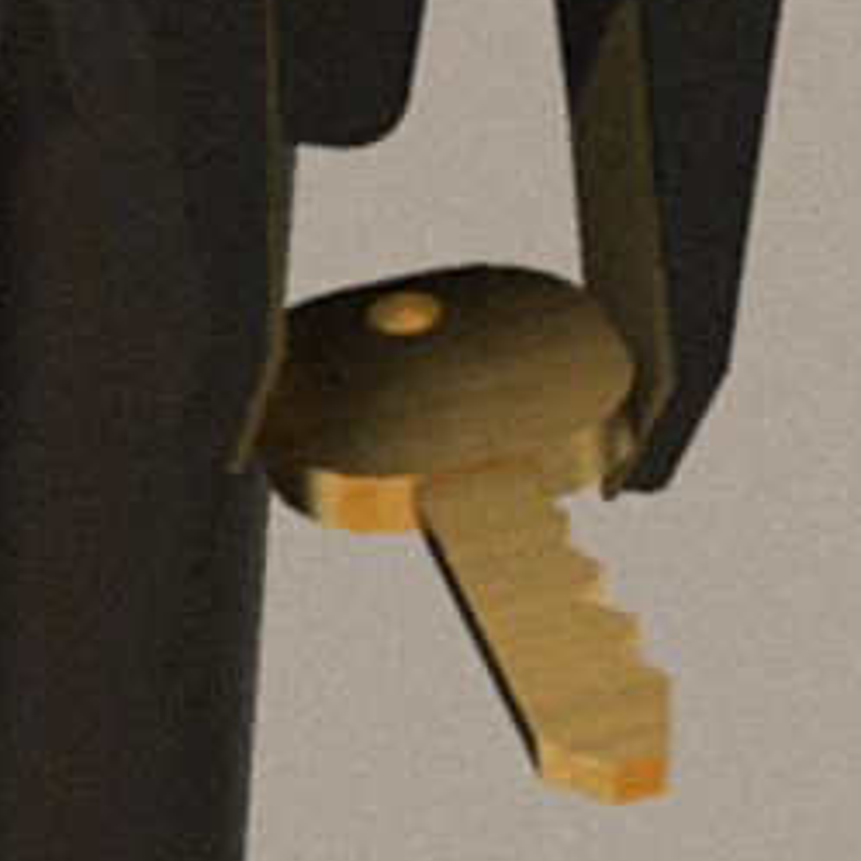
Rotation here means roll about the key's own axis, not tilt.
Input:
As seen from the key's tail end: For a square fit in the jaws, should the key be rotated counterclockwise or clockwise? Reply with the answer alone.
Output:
Counterclockwise
